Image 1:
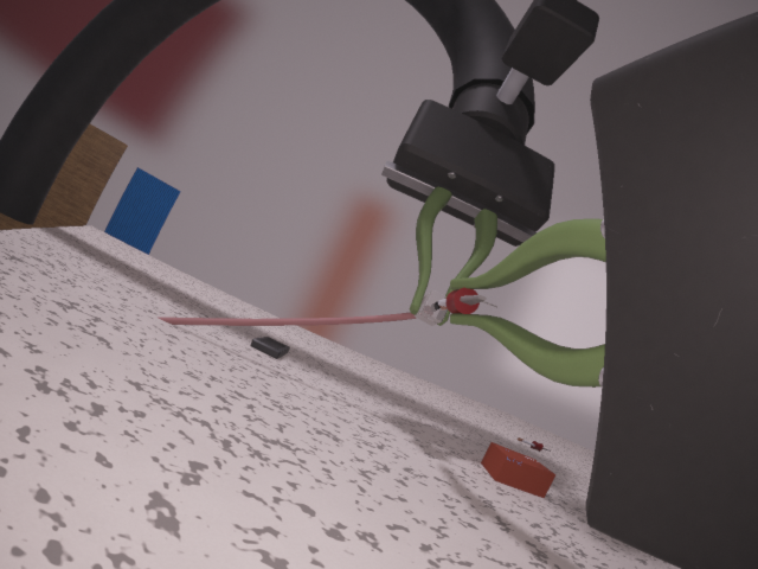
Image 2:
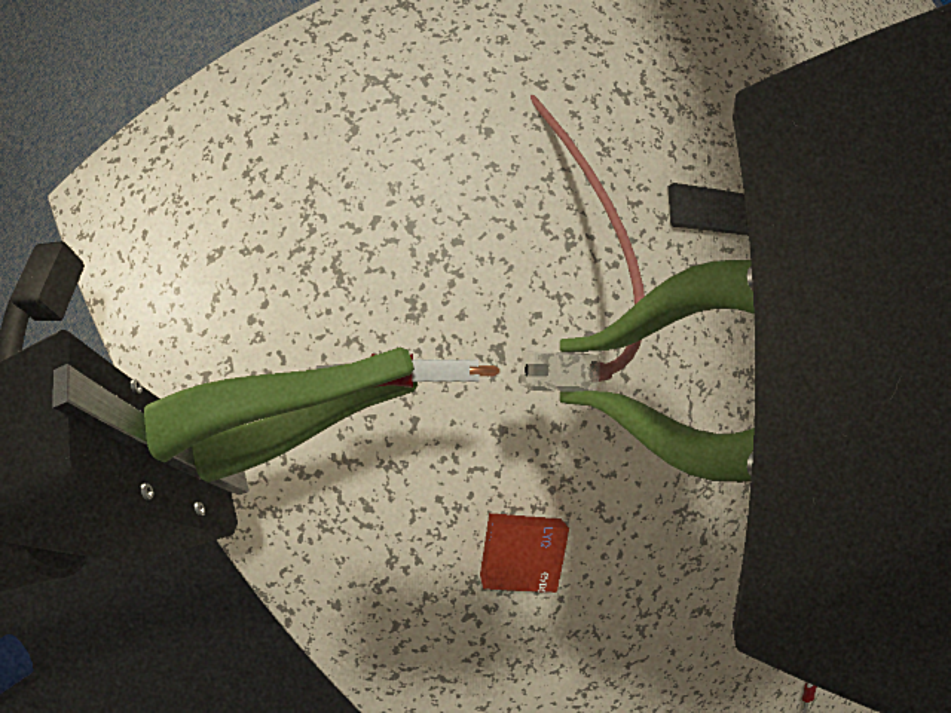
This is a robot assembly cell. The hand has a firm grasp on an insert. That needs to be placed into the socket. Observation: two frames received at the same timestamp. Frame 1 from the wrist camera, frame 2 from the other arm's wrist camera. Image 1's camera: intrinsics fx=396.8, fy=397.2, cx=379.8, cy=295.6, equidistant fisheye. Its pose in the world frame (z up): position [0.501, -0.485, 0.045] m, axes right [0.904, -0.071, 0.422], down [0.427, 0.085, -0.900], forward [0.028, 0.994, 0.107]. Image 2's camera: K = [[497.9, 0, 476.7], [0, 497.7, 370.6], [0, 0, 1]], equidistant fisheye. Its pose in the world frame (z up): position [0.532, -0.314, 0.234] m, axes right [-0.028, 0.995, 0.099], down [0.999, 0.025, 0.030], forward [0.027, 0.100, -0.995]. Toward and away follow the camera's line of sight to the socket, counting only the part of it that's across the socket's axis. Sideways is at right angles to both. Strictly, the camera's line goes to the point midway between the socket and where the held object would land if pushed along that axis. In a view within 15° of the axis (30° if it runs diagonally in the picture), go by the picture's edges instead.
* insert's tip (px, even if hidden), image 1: [442, 305]
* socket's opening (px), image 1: [437, 305]
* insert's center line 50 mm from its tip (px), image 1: [473, 299]
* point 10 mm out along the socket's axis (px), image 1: [442, 302]
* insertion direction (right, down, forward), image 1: [-0.11, 0.18, 0.98]
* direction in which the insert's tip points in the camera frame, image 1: [-0.09, 0.07, 0.99]
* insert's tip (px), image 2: [499, 370]
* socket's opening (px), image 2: [526, 370]
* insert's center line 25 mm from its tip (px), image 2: [422, 370]
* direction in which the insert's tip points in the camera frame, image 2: [1.00, 0.00, 0.09]
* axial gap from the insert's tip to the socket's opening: 8.7 mm
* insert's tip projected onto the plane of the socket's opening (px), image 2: [525, 371]
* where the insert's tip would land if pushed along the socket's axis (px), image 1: [437, 307]

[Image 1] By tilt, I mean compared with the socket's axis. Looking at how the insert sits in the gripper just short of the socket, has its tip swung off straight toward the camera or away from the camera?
Its tip has swung 4° away from the camera.

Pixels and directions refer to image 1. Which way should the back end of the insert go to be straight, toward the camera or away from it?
Away from the camera, by 4°.

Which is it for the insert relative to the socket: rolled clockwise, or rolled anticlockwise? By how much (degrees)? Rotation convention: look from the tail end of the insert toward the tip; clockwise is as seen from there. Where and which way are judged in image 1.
Unclear from this view: somewhere between 0 degrees and 37 degrees anticlockwise. A closer look or another angle would help.
